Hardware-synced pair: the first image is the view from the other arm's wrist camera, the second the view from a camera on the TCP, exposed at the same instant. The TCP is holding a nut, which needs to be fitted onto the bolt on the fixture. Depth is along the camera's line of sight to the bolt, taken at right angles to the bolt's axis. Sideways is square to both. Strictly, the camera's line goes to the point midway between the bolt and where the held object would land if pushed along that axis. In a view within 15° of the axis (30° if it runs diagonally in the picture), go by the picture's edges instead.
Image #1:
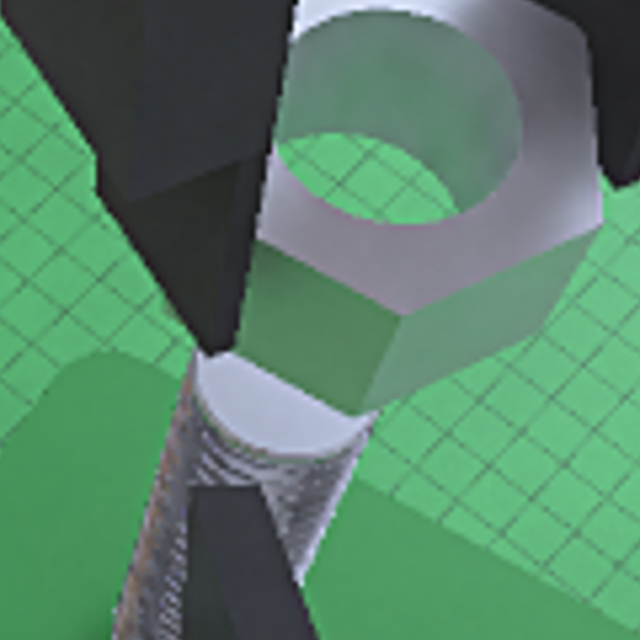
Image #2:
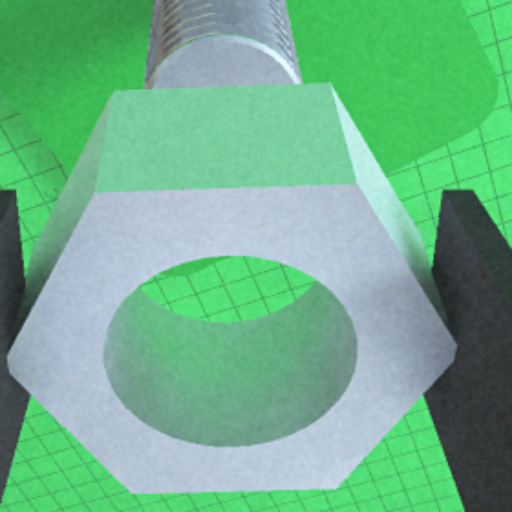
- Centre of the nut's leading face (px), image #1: (346, 232)
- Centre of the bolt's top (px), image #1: (289, 372)
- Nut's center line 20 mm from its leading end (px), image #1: (392, 116)
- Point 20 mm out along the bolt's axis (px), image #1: (323, 279)
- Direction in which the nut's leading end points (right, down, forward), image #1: [-0.02, 0.38, 0.93]
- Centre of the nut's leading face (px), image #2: (225, 239)
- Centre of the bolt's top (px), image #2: (223, 114)
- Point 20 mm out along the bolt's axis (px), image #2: (227, 185)
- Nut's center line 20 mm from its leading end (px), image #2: (230, 356)
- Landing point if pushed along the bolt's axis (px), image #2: (220, 120)
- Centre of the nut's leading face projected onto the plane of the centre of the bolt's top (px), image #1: (289, 379)
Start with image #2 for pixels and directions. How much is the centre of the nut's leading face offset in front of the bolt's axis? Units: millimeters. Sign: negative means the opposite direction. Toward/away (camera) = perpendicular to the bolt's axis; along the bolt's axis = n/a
-0.9
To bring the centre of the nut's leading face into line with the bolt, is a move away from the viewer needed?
No
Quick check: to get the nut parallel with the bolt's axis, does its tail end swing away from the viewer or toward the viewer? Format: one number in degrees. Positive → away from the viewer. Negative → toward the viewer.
-1
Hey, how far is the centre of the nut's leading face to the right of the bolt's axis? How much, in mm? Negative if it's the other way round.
-0.5
